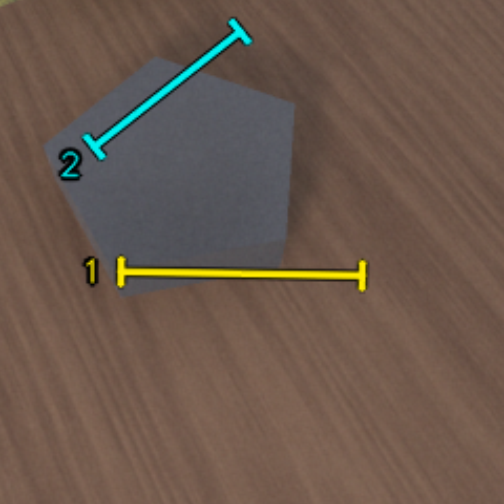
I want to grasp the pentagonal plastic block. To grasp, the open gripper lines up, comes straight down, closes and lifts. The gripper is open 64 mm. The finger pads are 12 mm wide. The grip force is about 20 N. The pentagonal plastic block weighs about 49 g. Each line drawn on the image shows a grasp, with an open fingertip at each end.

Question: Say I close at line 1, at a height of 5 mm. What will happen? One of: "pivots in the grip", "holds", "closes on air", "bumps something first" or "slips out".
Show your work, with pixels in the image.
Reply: Open fingertips: (121, 271) and (362, 275)
Way in: a finger hits the pentagonal plastic block at (115, 232).
Answer: bumps something first
